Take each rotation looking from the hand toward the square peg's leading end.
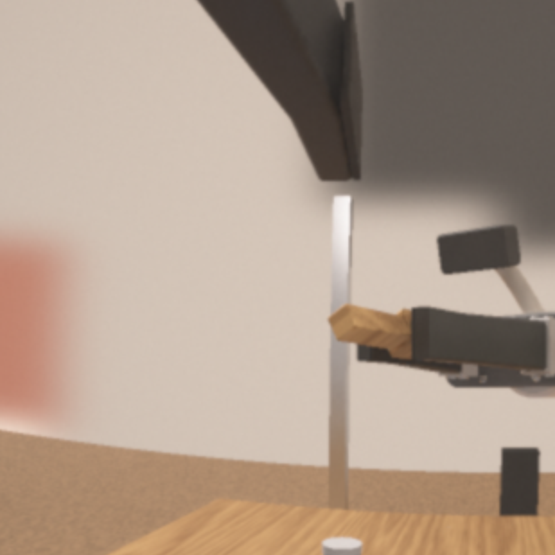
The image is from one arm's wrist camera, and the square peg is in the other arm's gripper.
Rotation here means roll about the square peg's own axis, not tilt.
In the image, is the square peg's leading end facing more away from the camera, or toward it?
toward
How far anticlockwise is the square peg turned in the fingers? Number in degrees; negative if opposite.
-30
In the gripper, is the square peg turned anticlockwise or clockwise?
clockwise
